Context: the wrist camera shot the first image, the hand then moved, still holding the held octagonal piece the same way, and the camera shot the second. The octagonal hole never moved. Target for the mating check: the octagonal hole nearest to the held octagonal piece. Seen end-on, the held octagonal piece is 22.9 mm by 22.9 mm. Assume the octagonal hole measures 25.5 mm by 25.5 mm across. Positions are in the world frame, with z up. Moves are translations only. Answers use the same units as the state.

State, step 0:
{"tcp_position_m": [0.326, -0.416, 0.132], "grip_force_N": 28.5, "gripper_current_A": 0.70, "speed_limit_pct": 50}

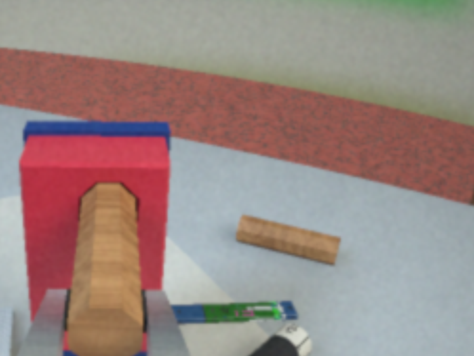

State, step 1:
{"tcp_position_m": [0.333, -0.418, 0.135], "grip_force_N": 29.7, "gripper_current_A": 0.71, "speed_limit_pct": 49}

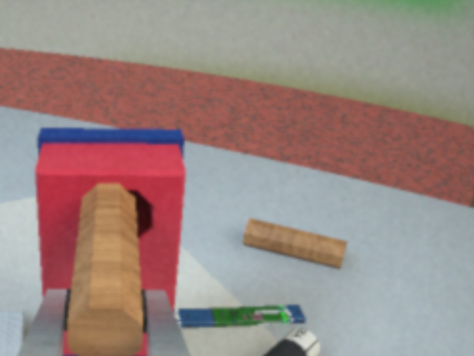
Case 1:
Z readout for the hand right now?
0.135

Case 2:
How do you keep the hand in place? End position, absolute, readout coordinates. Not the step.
[0.333, -0.418, 0.135]
